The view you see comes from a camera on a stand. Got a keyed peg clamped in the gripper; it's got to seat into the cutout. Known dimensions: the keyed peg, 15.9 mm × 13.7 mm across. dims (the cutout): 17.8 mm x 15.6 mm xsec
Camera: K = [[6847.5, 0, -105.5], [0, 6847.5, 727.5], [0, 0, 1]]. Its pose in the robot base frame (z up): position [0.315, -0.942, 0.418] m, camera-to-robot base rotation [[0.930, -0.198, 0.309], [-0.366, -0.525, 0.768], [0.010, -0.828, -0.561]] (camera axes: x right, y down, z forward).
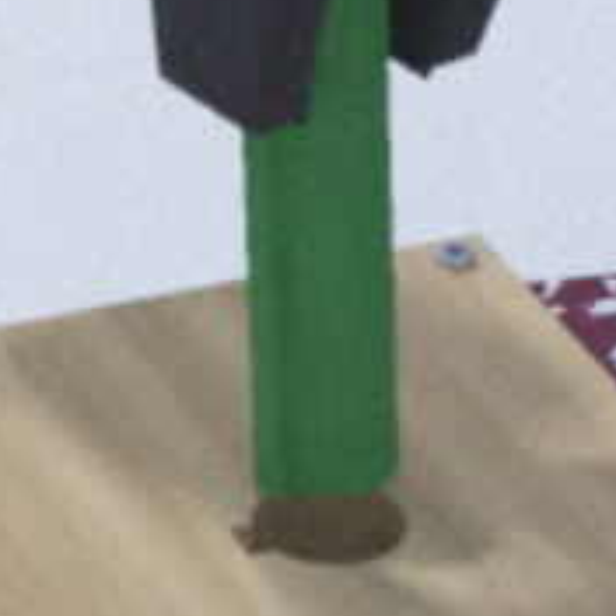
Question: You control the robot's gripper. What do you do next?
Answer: Tilt the keyed peg's top 4° right and 6° closer to the camera, pivoting on its tip. Twist it 20° clockwise, as seen from its top. Shift the keyed peg 6.2 mm closer to the camera. Then slide it straight in.
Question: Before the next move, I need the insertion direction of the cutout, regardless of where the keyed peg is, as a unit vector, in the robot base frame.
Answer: [0.00, 0.00, -1.00]
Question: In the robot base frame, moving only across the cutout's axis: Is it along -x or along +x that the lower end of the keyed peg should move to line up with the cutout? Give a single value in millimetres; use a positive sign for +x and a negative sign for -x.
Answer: -2.7
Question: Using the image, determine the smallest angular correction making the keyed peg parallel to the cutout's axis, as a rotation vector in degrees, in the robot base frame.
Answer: [8, 1, 0]
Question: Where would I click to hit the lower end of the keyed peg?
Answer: (331, 470)
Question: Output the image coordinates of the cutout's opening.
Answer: (329, 522)
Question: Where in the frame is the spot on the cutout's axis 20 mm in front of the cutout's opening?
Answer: (339, 350)
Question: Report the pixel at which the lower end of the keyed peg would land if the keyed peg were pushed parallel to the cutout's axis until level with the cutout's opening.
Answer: (330, 489)
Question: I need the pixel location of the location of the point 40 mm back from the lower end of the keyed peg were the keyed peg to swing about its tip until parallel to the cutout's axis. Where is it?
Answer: (350, 122)
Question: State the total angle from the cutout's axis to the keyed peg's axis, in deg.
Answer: 8°
